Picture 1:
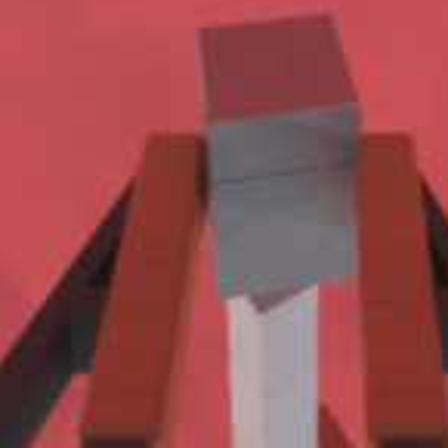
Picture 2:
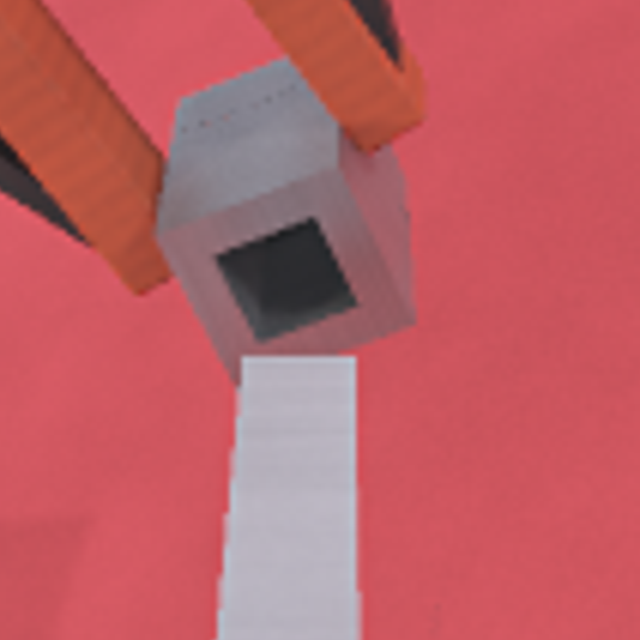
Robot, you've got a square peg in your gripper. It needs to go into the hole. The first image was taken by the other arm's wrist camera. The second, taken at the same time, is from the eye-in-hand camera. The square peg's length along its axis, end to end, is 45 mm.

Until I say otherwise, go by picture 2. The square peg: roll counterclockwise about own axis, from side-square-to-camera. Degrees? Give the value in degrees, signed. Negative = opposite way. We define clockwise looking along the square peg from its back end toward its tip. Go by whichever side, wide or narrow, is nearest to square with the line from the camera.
3
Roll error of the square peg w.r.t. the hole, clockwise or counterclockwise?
Clockwise
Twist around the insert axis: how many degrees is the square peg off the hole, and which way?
23°, clockwise
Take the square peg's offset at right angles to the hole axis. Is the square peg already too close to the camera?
No
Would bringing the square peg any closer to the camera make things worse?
No
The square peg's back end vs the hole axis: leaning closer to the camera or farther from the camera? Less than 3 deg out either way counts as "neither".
neither
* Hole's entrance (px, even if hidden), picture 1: (276, 231)
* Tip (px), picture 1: (271, 274)
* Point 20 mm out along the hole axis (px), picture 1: (278, 352)
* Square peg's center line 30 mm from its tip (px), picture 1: (274, 439)
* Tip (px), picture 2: (300, 404)
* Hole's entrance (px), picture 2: (286, 281)
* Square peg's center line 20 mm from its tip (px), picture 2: (292, 587)
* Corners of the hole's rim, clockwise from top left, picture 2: (212, 256), (315, 216), (360, 306), (258, 344)
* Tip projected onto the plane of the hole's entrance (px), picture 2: (303, 320)
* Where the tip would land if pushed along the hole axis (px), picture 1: (270, 206)
